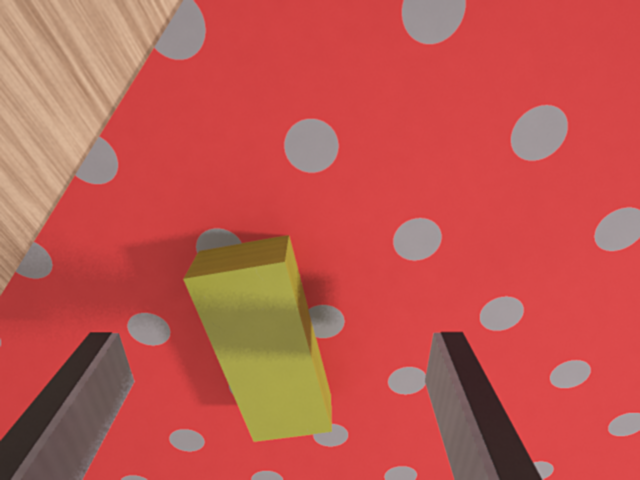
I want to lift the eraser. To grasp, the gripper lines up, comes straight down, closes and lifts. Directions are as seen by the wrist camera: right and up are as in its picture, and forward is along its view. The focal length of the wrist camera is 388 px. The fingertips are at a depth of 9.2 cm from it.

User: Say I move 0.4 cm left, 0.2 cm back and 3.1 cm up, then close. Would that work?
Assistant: No.

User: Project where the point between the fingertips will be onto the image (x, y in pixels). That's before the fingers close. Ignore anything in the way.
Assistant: [257, 227]

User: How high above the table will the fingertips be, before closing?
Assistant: 0.8 cm

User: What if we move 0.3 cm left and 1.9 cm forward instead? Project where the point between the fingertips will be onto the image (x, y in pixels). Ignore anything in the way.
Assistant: [275, 337]
